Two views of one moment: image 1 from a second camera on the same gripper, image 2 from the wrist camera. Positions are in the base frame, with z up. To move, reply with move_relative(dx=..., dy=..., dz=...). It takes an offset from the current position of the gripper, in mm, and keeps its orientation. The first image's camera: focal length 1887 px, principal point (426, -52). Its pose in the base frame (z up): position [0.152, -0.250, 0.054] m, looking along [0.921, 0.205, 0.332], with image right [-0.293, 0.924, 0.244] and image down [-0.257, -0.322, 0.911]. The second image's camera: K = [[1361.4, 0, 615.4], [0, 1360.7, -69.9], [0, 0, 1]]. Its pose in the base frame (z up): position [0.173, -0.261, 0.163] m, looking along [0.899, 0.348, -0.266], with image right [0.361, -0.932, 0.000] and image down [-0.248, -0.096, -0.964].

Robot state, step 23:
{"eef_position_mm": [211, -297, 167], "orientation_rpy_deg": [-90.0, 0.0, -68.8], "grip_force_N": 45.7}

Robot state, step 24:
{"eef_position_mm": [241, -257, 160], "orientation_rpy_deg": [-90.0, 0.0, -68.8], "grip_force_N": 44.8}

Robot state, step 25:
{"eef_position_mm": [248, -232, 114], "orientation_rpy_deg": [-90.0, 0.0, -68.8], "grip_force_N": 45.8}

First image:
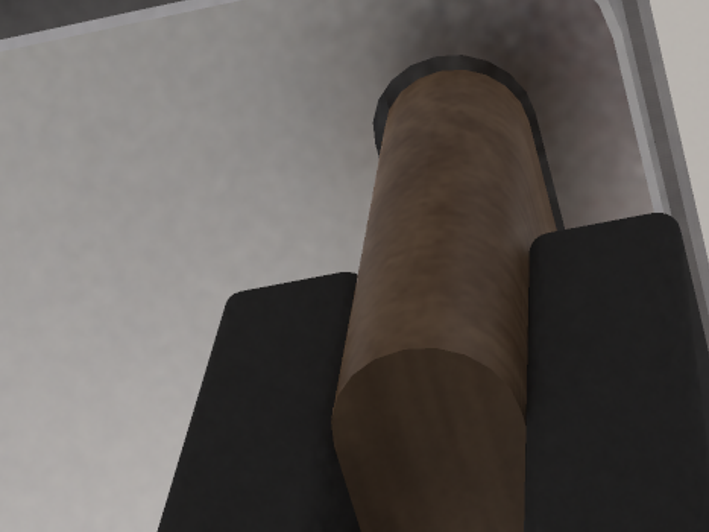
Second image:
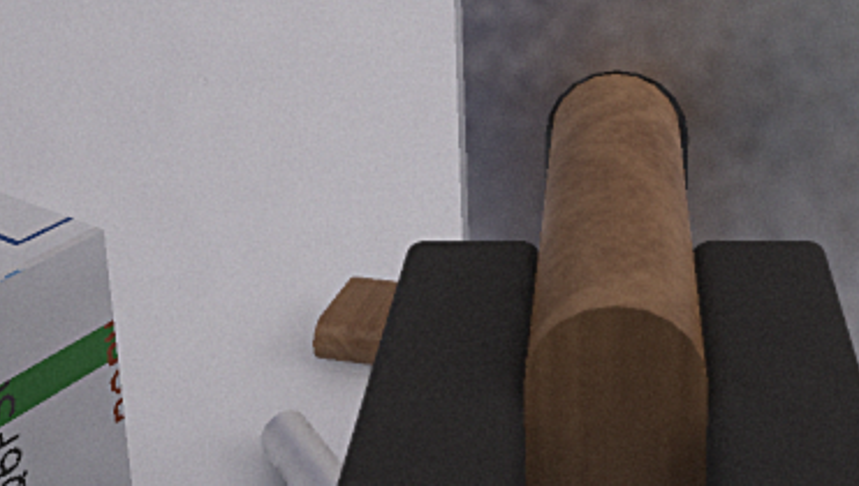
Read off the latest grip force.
45.8 N
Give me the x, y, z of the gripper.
[248, -232, 114]
